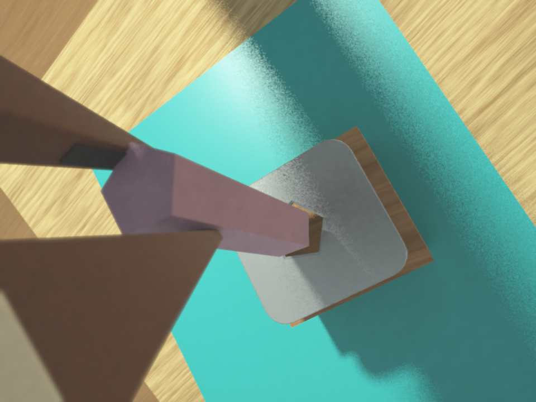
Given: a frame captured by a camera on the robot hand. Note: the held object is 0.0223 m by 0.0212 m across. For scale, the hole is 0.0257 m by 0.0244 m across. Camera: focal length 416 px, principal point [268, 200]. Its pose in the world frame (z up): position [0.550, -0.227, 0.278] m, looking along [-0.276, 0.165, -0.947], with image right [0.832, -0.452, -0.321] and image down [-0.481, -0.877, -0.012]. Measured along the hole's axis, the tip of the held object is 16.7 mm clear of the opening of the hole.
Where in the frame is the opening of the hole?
[297, 231]
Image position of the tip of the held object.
[287, 230]
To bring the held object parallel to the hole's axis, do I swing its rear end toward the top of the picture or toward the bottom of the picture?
Down
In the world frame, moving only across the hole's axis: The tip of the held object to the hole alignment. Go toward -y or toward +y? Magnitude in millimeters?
-y, 1 mm
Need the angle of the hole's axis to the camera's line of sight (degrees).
15°
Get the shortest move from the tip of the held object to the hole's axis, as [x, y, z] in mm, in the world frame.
[-0.7, -1.3, 0.0]
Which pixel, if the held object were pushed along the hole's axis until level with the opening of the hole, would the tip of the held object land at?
[297, 228]
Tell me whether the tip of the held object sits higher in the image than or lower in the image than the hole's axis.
Higher
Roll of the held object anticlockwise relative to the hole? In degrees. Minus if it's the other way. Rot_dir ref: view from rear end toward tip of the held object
10
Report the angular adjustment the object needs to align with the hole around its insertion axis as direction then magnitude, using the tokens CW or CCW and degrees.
CW 10
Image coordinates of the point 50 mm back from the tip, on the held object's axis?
[229, 213]
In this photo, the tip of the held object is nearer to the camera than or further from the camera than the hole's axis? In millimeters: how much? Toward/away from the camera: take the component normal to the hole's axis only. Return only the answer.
0 mm
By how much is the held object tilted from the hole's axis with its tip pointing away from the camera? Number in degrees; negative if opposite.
-4
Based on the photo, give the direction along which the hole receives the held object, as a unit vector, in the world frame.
[0.00, 0.00, -1.00]
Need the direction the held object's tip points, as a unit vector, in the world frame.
[0.01, -0.19, -0.98]
